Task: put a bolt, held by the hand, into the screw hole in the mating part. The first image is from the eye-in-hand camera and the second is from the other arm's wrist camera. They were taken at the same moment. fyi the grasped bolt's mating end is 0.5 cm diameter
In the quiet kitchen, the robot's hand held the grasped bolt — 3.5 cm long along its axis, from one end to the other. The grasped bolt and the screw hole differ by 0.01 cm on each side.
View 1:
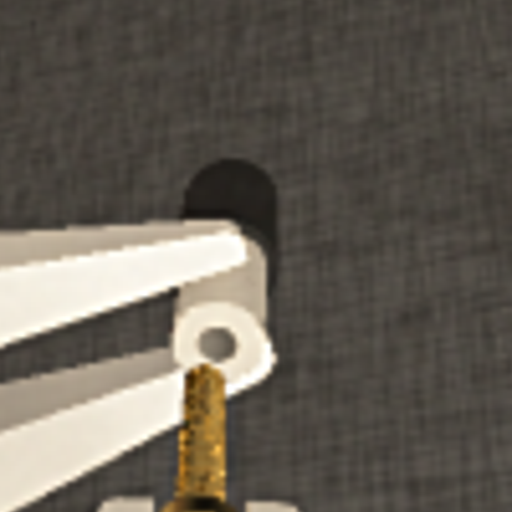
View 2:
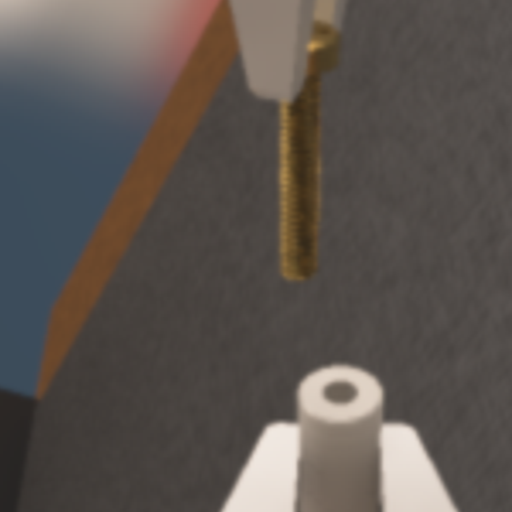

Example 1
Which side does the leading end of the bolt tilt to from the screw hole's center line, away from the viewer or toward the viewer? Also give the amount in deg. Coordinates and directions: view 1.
1 degree toward

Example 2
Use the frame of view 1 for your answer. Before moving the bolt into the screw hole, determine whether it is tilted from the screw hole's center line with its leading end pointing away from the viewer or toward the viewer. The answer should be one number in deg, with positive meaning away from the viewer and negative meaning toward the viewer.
-1

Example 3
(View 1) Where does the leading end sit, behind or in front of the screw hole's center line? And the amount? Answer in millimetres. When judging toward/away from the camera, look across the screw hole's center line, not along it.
5.5 mm in front

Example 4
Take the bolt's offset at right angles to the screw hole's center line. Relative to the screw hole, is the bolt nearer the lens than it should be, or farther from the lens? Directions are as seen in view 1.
Nearer

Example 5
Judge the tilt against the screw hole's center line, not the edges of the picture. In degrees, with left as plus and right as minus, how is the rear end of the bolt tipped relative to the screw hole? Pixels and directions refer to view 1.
-2°

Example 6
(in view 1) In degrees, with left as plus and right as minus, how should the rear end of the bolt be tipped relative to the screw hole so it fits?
+2°

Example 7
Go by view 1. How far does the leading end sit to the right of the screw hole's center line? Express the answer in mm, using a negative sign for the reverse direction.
-1.1

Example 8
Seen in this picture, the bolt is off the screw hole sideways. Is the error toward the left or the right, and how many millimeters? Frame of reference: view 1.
Toward the left, 1.1 mm

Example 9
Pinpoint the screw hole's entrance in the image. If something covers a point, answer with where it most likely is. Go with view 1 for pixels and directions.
(217, 344)

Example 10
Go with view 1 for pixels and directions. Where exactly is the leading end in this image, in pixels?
(204, 381)

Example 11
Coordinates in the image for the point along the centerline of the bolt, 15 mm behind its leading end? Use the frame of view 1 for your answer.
(202, 450)

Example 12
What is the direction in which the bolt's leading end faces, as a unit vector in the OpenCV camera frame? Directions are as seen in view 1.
[0.01, -0.31, 0.95]

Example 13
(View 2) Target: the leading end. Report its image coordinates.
(299, 271)

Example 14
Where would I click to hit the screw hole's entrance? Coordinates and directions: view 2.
(340, 392)

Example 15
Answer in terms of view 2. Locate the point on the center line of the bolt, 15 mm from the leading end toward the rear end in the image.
(300, 173)

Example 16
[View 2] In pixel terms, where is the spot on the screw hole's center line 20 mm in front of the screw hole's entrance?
(340, 276)

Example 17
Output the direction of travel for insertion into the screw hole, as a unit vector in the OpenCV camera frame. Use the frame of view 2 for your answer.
[0.01, 0.88, 0.47]

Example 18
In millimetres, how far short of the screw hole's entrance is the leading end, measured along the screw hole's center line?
20.2 mm

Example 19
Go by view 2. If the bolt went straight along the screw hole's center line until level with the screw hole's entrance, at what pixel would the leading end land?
(301, 388)

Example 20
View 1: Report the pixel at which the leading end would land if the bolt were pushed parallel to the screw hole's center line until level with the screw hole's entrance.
(212, 305)
